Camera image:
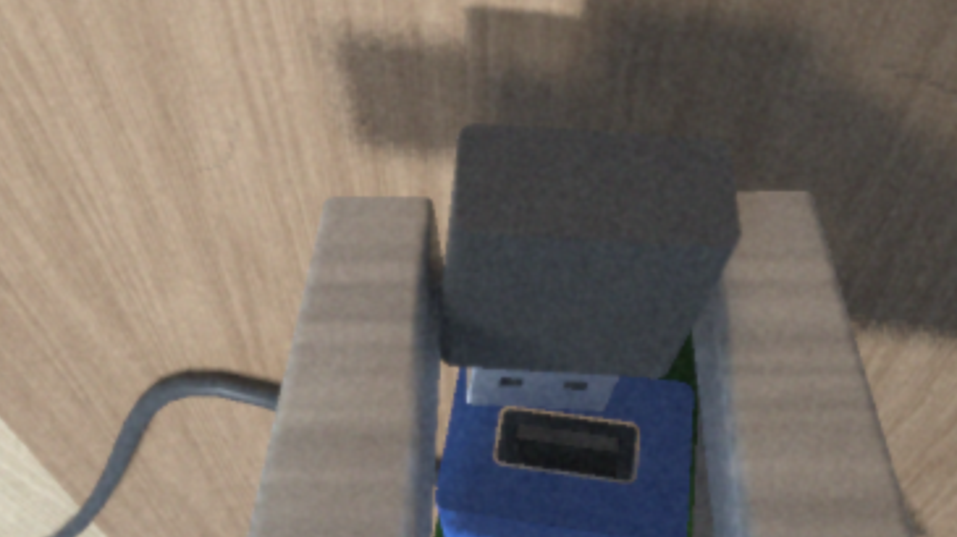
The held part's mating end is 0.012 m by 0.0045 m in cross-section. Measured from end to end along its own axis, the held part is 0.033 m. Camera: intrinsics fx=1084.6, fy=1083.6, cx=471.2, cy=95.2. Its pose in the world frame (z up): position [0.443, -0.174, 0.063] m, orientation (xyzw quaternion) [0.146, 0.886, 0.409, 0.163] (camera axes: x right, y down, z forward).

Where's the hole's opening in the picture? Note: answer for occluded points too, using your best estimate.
(566, 444)
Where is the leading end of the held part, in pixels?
(535, 383)
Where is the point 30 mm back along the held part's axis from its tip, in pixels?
(588, 211)
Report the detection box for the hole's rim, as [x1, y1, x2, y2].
[495, 408, 637, 481]
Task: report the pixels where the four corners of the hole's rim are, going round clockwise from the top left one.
(503, 408), (637, 426), (633, 481), (495, 461)
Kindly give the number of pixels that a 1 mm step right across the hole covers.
10.7
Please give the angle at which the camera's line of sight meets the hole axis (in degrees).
21°
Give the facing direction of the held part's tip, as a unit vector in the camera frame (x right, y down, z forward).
[-0.07, 0.59, 0.81]
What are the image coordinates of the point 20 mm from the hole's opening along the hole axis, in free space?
(567, 348)
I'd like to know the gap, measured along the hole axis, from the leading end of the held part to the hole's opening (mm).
10.1 mm
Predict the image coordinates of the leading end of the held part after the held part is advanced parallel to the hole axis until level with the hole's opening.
(537, 428)
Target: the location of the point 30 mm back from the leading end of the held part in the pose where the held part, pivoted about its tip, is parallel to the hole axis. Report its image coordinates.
(526, 191)
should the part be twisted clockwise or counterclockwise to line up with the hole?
clockwise
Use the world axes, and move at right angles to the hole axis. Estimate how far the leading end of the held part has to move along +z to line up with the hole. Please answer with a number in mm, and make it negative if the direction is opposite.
1.1
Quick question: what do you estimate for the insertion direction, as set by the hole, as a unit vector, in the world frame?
[0.34, 0.94, 0.00]
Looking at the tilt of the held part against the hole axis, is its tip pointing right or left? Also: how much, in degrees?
left, 8°
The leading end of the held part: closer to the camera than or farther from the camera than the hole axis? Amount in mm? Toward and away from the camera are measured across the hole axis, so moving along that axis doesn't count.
farther, 1.5 mm
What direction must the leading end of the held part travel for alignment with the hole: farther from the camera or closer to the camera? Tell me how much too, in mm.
closer, 1.5 mm
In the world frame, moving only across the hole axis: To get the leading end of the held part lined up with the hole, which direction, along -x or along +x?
-x
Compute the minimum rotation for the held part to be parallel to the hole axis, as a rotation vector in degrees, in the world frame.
[2, -1, 8]
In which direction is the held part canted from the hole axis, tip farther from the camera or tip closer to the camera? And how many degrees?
farther, 3°
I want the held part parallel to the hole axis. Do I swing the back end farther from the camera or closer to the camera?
farther
